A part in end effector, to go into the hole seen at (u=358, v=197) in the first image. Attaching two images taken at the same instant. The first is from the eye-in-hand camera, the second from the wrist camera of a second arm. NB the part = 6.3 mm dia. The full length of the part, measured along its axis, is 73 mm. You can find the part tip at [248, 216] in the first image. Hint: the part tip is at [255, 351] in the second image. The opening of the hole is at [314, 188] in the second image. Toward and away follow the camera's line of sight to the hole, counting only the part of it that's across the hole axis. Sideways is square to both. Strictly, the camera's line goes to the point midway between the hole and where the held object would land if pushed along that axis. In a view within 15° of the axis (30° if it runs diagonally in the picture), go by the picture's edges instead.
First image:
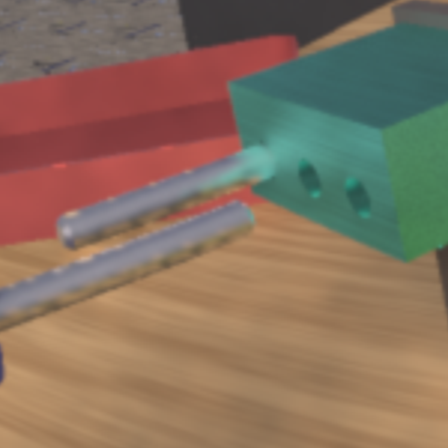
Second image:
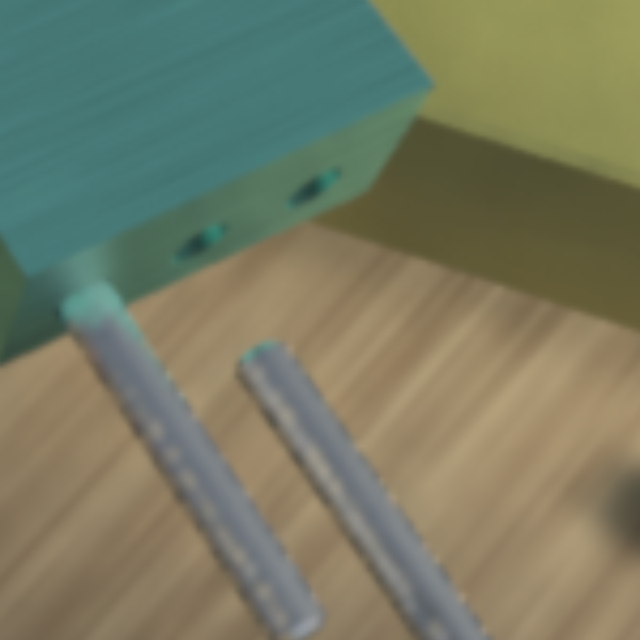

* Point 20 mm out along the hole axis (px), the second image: [425, 340]
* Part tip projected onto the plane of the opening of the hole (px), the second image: [190, 256]

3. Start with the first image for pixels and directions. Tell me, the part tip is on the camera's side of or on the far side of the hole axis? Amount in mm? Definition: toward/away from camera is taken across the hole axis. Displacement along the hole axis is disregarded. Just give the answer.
Far side, 14.8 mm

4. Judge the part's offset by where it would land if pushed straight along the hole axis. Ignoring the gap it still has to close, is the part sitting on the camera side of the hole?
No

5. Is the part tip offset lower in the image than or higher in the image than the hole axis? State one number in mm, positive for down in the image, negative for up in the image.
-4.0
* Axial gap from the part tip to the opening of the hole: 12.4 mm
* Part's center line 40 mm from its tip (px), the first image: [25, 300]
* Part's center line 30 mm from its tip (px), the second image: [426, 600]
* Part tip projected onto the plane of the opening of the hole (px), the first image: [310, 190]
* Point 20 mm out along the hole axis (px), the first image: [250, 242]
